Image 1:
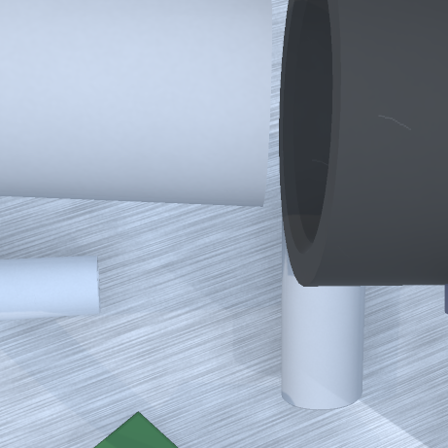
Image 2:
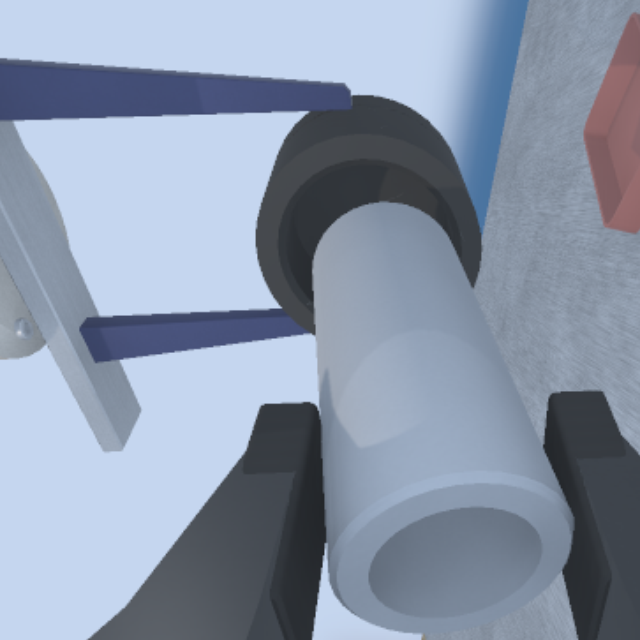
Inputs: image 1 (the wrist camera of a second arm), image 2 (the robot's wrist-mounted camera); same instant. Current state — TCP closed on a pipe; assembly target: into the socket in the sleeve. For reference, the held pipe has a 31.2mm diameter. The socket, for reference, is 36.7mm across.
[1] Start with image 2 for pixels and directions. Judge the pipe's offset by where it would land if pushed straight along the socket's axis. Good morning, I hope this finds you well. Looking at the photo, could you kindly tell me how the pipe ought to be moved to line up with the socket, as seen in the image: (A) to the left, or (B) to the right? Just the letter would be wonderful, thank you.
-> A
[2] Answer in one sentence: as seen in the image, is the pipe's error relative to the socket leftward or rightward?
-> Its error is rightward.
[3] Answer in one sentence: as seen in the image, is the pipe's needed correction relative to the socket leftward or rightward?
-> Its needed correction is leftward.
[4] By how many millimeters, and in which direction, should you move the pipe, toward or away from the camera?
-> 2.3 mm toward the camera
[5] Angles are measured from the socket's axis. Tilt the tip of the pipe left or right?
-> Right
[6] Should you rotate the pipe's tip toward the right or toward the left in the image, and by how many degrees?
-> Toward the right, 4°
